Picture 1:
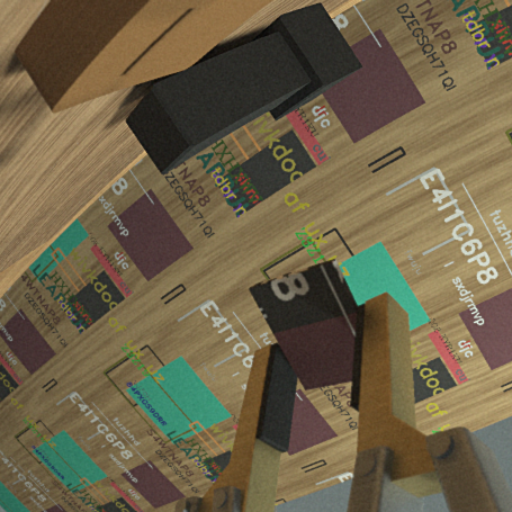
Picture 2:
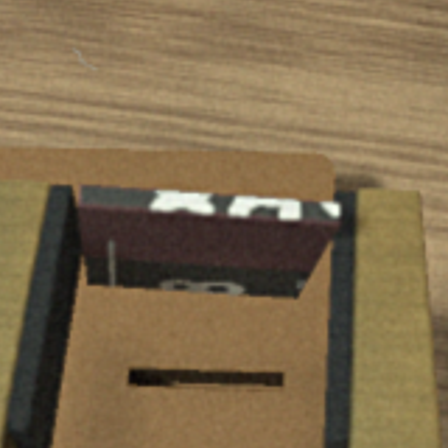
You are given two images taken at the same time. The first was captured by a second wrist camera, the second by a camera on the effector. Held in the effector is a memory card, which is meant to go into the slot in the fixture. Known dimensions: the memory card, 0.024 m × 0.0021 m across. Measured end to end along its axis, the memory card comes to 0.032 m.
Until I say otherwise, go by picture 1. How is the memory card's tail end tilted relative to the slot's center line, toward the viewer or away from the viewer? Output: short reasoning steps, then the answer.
If it were straight, the memory card would be seen about 101° from end-on
It's seen about 106° from end-on
Its tail end leans 106 - 101 = 5° away from the viewer, so its leading end points toward the viewer
So: away
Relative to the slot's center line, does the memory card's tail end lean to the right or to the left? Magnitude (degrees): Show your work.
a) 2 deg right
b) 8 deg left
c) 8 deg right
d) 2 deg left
Leading end at (289, 273)
30 mm back along its center line: (342, 374)
If it were straight, that would be at (358, 369)
The difference has a component of 16.5 px to the left
At about 3.94 px/mm, that's 16.5 / 3.94 = 4.2 mm
Its tail end leans asin(4.2 / 30) = 8° that way, so its leading end points to the right
So: b
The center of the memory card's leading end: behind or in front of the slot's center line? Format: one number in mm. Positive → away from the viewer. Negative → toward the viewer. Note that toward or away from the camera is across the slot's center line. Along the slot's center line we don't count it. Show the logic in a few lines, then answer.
Leading end at (289, 273), slot at (154, 44)
Gap along the axis ≈ 61.8 mm
Pushed straight in, it lands at (141, 57)
Its miss has a component of 3.3 px away from the viewer
Scale that way ≈ 1.2 px/mm
Offset = 3.3 / 1.2 = 2.8 mm
So: 2.8
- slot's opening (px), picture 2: (205, 378)
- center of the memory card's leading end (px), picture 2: (192, 283)
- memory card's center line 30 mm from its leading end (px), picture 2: (208, 209)
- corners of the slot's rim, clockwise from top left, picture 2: (129, 367), (284, 372), (283, 390), (128, 384)
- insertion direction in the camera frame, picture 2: [-0.02, 0.27, 0.96]
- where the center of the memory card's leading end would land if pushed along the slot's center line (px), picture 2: (236, 379)
